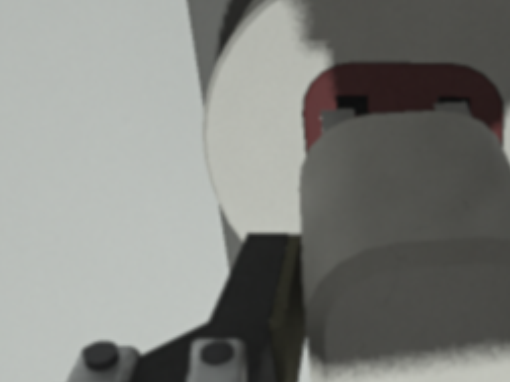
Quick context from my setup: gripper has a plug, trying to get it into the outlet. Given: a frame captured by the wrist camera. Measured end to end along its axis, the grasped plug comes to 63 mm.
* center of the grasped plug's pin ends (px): (394, 158)
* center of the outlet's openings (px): (403, 146)
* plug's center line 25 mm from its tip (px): (409, 223)
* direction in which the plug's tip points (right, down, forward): [-0.13, -0.60, 0.79]
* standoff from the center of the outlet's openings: 17.8 mm
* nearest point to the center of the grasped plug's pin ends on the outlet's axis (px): (399, 185)
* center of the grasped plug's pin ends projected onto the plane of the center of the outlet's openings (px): (399, 119)
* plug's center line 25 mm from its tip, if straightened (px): (386, 222)

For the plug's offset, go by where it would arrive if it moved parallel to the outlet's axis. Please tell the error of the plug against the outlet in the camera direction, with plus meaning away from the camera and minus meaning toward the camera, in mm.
-6.2 mm

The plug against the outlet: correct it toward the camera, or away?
away

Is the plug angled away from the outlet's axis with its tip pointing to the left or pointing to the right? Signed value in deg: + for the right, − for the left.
-9

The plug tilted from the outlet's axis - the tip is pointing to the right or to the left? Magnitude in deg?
9 degrees left
